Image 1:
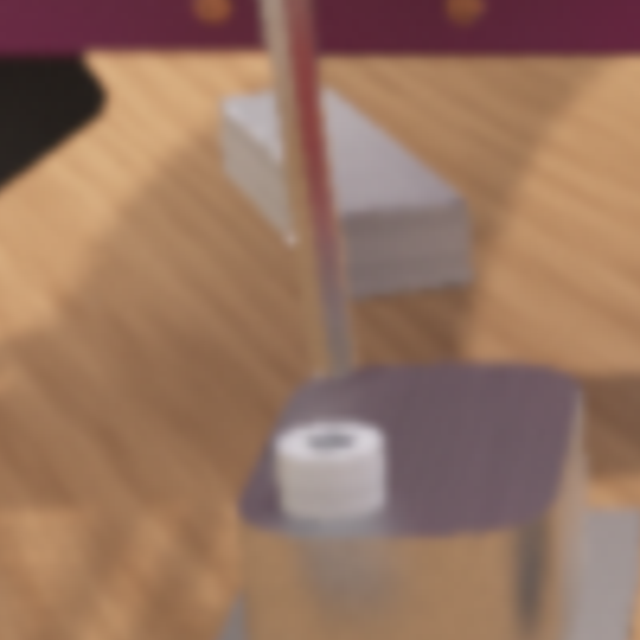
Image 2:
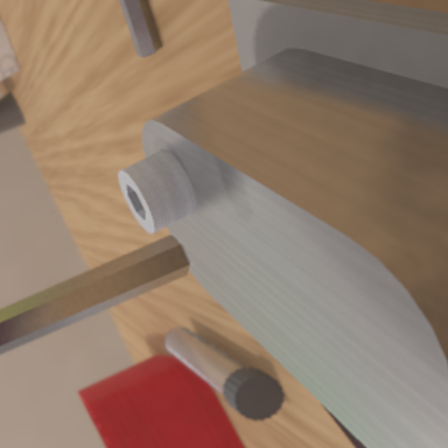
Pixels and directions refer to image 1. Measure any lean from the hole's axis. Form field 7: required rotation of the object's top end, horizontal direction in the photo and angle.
Right, 3.3°
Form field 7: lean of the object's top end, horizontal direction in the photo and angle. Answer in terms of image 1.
Left, 3.3°
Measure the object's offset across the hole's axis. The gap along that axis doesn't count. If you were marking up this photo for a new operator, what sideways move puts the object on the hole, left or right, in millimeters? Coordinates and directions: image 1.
Left, 1.1 mm
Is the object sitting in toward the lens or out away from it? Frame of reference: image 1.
out
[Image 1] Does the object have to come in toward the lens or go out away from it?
in
